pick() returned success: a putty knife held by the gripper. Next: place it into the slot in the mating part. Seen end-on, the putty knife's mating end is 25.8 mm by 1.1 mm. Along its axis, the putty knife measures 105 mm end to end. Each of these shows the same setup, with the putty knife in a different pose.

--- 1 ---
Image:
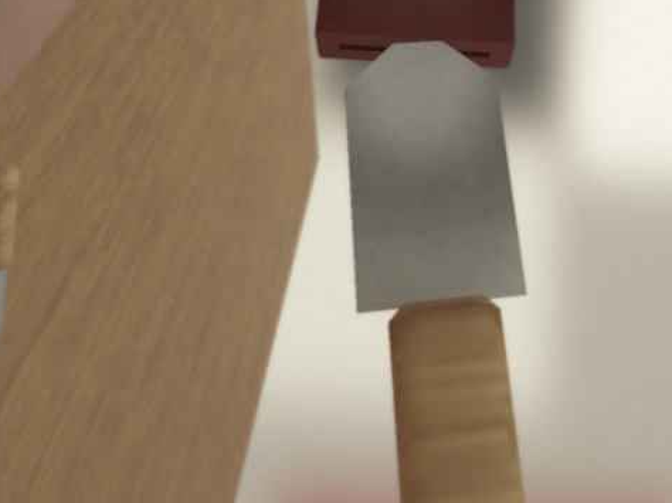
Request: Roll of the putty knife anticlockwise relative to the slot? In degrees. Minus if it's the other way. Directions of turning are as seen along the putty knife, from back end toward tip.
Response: 0

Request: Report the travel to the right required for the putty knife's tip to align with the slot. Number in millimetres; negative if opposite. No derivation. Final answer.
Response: -0.3

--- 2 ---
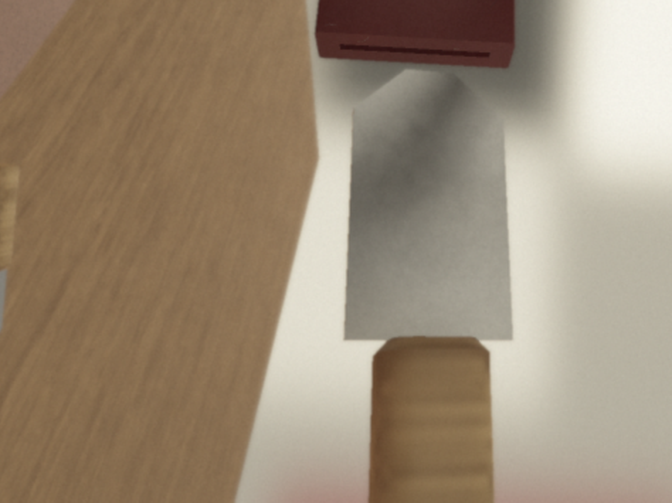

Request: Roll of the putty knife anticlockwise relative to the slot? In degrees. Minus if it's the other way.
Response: -10

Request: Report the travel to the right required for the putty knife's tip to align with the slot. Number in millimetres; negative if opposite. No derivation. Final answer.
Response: -2.7

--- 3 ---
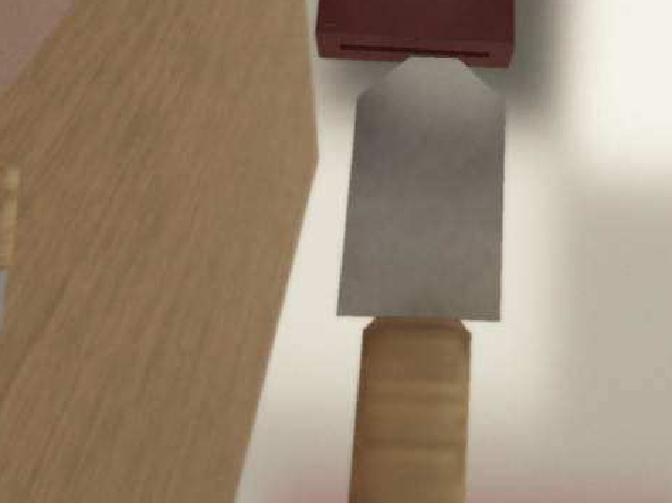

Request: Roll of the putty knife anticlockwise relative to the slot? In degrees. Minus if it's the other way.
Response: +4

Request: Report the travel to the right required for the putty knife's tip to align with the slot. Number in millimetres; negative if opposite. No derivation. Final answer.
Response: -3.5

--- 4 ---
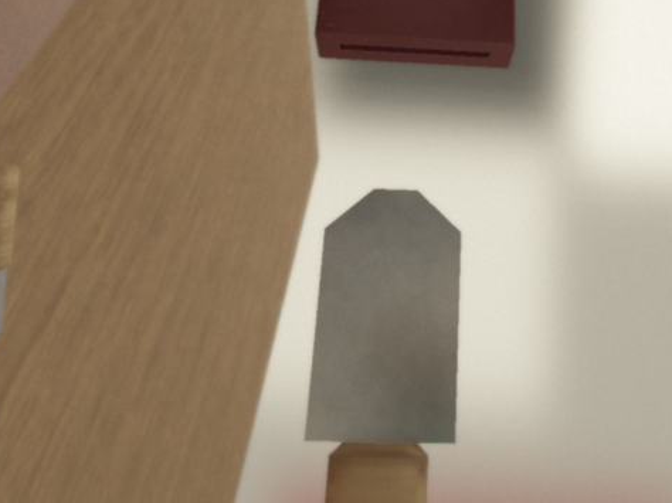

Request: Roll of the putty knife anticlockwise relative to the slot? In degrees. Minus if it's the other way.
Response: +2

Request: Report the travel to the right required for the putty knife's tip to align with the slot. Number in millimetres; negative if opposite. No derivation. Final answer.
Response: +2.1

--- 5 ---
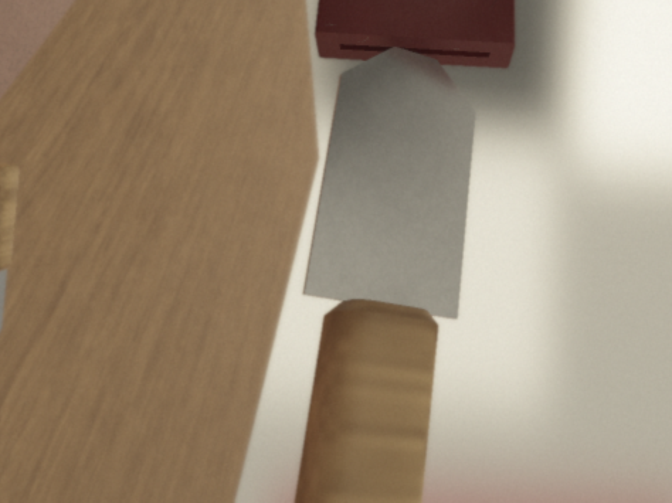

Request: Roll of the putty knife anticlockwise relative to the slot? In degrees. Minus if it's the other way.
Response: -24

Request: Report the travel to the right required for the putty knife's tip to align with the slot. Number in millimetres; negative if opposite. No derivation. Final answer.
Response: 0.0

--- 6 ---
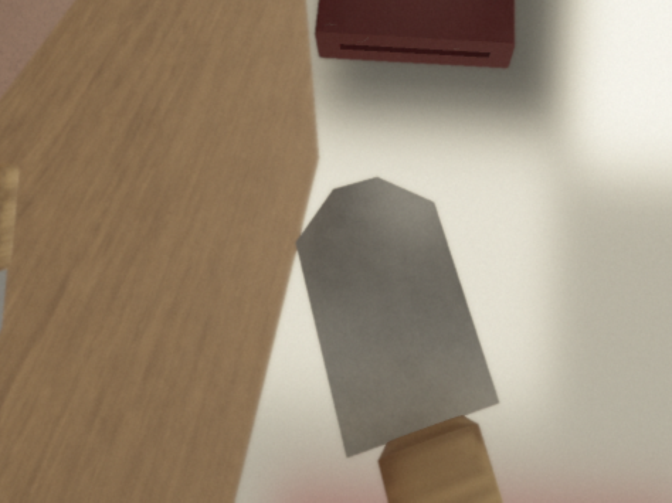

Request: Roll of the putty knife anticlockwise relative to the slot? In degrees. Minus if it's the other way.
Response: 0

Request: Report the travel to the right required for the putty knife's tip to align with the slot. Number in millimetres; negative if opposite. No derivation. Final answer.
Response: +9.2
